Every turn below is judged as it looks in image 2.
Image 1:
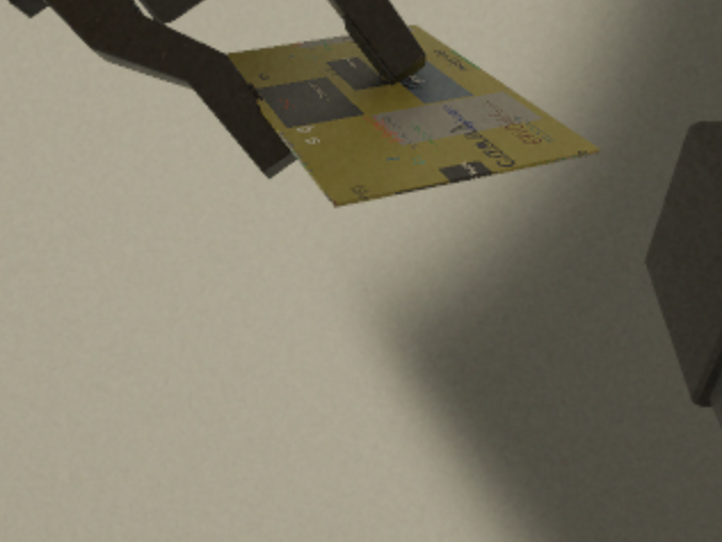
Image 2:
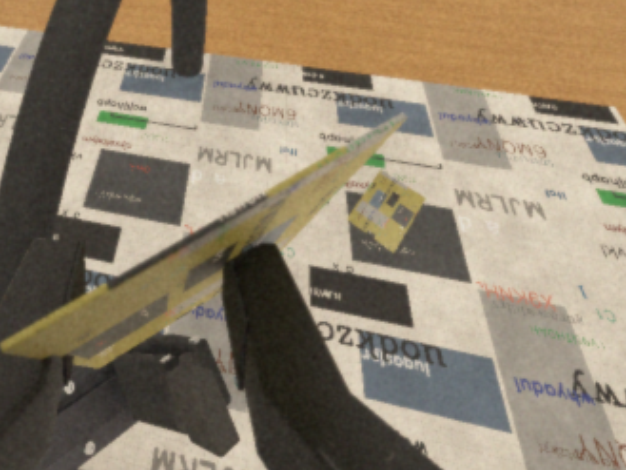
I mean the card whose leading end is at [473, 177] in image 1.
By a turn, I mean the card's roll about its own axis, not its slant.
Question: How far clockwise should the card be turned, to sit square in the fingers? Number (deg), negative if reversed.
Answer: 29.1
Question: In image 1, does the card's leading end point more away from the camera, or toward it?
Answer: Toward
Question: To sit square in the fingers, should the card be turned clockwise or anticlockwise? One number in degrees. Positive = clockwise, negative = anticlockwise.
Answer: 29.1
